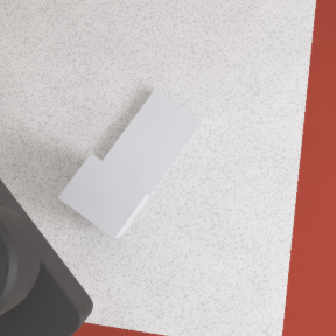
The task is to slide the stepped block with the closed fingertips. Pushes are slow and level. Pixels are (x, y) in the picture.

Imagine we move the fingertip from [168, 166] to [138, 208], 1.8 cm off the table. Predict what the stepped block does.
It slides, and turns clockwise by about 25° (seen from above).
